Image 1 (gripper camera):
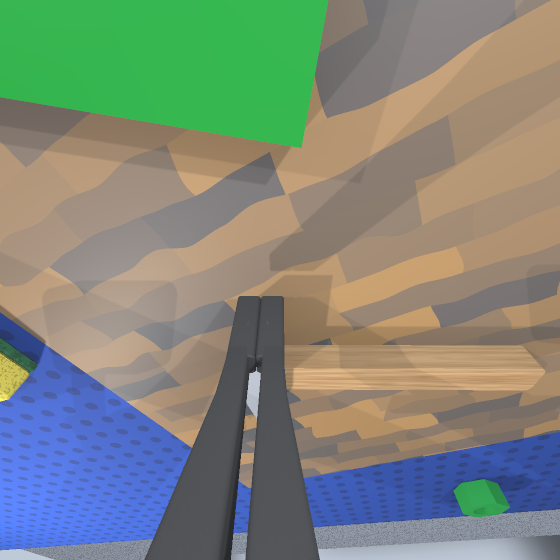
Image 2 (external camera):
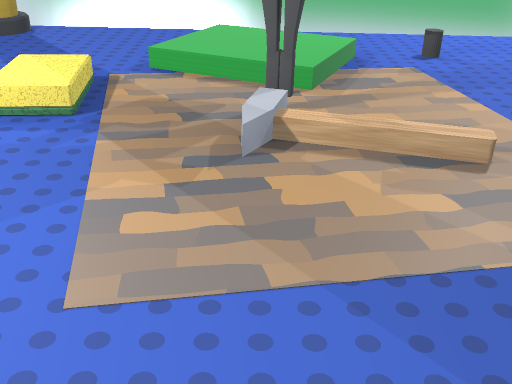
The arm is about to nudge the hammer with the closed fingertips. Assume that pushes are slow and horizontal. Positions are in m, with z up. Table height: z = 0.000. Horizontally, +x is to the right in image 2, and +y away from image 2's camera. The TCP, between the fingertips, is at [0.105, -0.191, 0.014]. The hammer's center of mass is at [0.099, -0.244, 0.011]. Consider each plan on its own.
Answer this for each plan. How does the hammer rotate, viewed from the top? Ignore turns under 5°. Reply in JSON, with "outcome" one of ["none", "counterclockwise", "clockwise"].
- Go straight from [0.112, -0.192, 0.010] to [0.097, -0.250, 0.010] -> {"outcome": "none"}
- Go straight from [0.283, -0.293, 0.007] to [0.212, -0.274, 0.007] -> {"outcome": "none"}
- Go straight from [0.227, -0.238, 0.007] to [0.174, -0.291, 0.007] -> {"outcome": "clockwise"}
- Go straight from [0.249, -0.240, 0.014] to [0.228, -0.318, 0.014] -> {"outcome": "clockwise"}
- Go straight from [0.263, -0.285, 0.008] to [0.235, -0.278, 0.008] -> {"outcome": "none"}
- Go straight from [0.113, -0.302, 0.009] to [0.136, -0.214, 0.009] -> {"outcome": "counterclockwise"}
